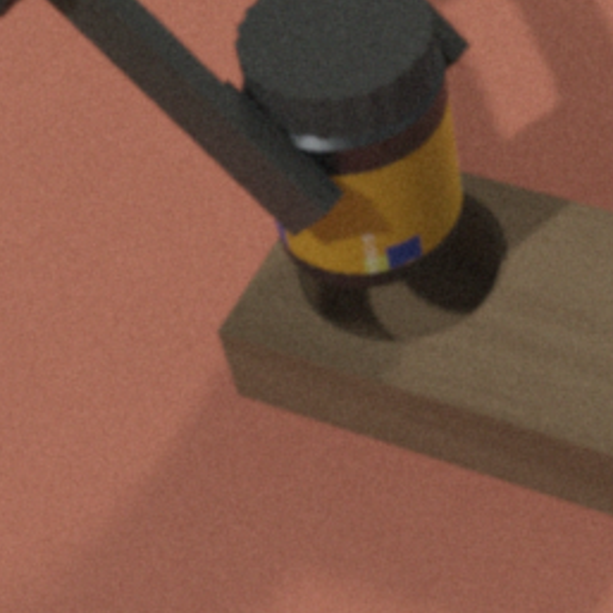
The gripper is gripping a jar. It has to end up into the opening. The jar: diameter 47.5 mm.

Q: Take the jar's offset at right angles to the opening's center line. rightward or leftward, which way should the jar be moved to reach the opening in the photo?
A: rightward
